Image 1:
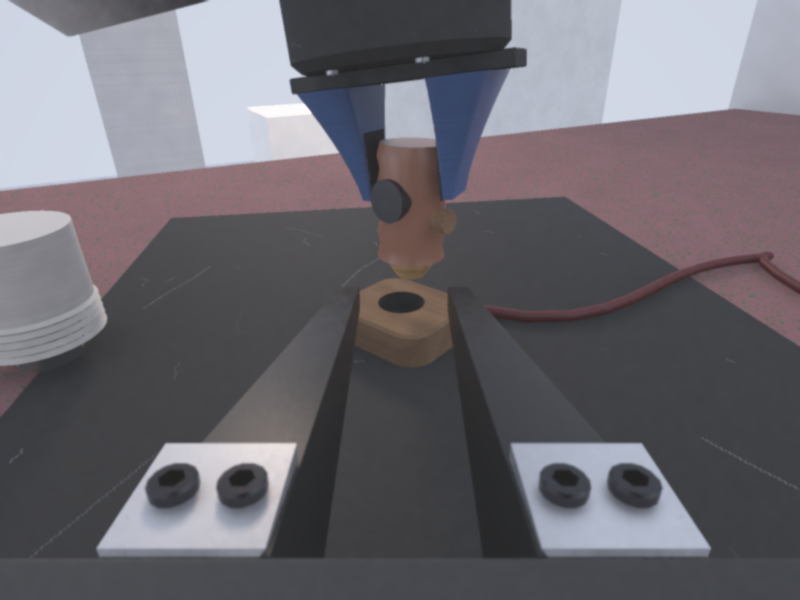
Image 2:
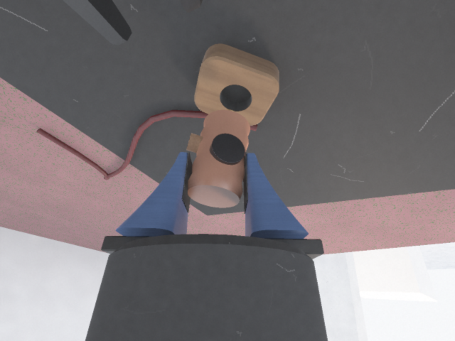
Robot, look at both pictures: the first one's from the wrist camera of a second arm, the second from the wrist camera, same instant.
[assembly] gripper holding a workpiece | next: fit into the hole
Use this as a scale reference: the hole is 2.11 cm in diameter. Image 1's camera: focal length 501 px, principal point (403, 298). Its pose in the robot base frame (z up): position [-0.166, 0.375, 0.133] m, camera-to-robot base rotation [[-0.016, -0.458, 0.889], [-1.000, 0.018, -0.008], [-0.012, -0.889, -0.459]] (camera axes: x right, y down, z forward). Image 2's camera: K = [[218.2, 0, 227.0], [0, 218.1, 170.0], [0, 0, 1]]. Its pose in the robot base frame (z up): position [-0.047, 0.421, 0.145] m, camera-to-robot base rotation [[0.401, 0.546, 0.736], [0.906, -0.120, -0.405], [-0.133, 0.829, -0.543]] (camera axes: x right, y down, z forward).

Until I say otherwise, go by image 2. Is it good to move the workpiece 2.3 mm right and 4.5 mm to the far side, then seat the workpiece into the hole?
No. That move goes the wrong way. Swing the workpiece's tail end 2° to the near side, pivoting on its tip. Move the workpiece 2.3 mm right and 4.5 mm to the near side. Then push it straight in.
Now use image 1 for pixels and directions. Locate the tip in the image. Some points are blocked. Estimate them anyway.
(410, 274)
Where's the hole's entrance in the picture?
(401, 302)
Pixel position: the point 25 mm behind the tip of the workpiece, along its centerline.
(411, 219)
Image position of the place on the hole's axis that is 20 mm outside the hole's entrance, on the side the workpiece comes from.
(400, 260)
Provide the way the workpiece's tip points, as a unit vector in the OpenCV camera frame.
[-0.01, 0.90, 0.43]
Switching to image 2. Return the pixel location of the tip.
(228, 116)
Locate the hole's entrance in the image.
(235, 98)
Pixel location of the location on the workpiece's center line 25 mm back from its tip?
(222, 147)
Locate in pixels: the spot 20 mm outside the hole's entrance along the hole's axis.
(231, 120)
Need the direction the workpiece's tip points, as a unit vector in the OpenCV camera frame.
[0.14, -0.85, 0.51]
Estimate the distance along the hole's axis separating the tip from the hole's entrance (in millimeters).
12.4 mm
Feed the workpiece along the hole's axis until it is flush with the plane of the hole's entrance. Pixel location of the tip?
(231, 103)
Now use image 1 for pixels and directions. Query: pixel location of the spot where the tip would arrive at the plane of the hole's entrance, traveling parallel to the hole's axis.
(410, 299)
